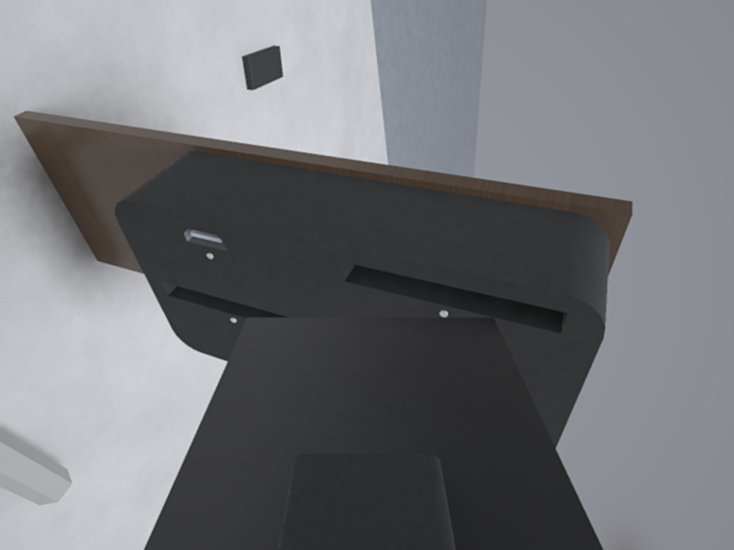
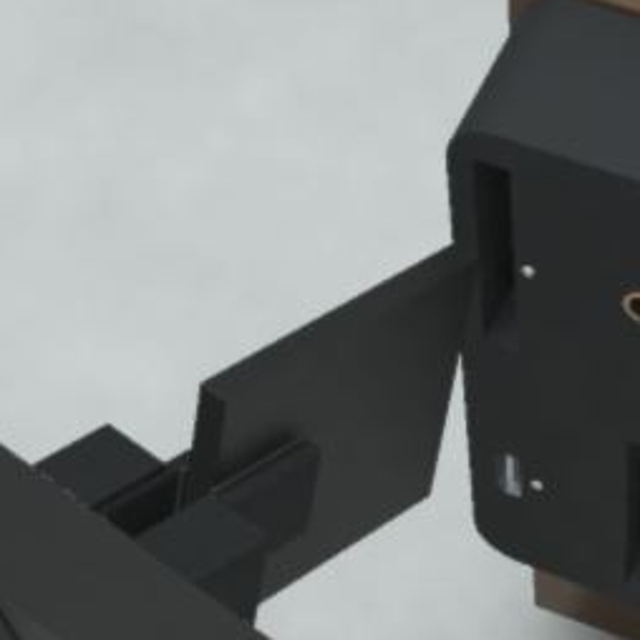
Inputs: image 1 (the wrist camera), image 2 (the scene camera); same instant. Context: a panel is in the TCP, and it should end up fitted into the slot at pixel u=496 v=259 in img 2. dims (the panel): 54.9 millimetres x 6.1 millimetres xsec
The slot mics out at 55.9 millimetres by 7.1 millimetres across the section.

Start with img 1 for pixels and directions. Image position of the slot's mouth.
(445, 295)
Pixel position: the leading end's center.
(370, 328)
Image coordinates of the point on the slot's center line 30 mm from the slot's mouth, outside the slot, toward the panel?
(406, 392)
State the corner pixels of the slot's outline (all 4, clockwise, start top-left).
(341, 261), (567, 312), (560, 333), (344, 281)
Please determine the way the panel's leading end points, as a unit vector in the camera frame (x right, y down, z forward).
[0.00, -0.43, 0.90]
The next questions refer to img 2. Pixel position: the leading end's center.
(442, 372)
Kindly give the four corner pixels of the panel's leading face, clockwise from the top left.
(454, 241), (481, 257), (431, 495), (406, 479)
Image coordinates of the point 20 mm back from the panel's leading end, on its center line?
(371, 414)
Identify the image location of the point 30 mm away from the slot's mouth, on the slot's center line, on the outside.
(427, 387)
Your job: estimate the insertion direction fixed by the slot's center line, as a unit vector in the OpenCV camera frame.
[0.42, -0.78, 0.47]
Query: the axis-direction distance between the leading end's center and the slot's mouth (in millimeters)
19
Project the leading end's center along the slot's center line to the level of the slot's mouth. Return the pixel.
(484, 294)
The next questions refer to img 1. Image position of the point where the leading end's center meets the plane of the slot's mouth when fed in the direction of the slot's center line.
(398, 276)
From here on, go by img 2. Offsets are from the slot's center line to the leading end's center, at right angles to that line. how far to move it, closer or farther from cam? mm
closer, 13 mm
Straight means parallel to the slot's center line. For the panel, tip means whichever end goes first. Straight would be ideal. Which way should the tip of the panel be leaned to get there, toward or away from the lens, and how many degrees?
Toward the lens, 17°
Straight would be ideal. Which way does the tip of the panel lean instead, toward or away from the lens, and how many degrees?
Away from the lens, 17°
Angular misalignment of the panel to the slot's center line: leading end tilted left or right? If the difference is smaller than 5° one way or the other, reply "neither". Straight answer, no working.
Right
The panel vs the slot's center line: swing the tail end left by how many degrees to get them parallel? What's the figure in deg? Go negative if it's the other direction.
-22
